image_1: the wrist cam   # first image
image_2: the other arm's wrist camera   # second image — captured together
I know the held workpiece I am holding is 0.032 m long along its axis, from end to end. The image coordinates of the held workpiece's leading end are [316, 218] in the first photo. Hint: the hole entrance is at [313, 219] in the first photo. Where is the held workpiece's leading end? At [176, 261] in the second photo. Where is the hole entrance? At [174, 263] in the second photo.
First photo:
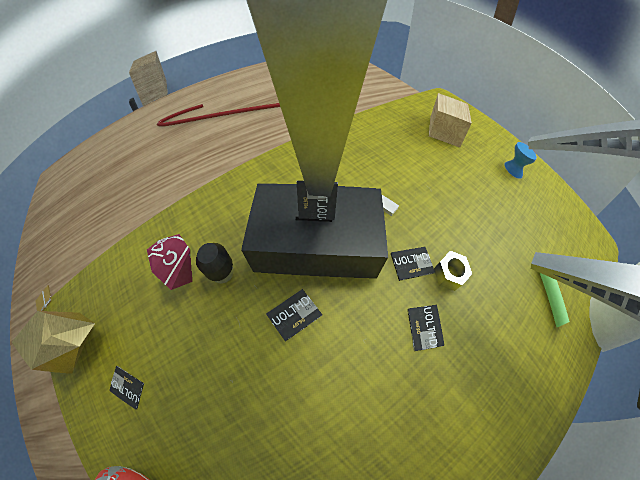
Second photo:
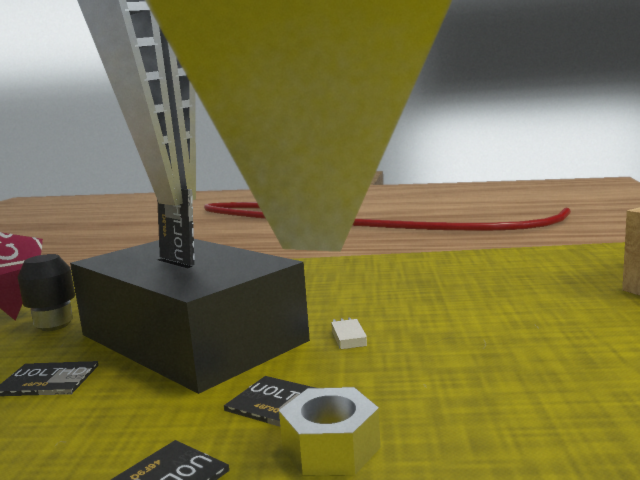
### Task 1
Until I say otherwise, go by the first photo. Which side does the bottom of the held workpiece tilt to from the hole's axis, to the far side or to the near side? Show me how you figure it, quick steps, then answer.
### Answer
If it were straight, the held workpiece would be seen about 35° from end-on
It's seen about 41° from end-on
Its back end leans 41 - 35 = 6° to the far side, so its bottom points to the near side
=> Near side
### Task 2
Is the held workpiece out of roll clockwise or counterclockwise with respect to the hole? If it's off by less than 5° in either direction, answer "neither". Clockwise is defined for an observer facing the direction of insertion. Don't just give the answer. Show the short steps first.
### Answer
Across its bottom, its midline runs from [298, 217] to [334, 219]
Matched to the hole, that would run from [298, 217] to [334, 219]
So it's rolled about 0°
=> neither
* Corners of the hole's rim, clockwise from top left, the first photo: [295, 216], [332, 218], [332, 221], [295, 220]
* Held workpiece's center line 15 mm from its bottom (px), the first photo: [316, 202]
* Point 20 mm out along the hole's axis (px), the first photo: [313, 200]
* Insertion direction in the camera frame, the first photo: [-0.01, 0.51, 0.86]
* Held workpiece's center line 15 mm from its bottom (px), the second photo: [175, 227]
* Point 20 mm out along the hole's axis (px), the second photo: [168, 218]
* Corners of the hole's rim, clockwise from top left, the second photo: [155, 259], [161, 258], [193, 266], [187, 268]
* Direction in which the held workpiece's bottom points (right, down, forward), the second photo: [0.00, 0.98, 0.18]
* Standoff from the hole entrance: 1.2 mm
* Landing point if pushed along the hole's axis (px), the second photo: [177, 263]
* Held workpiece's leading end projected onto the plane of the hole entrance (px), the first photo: [316, 219]
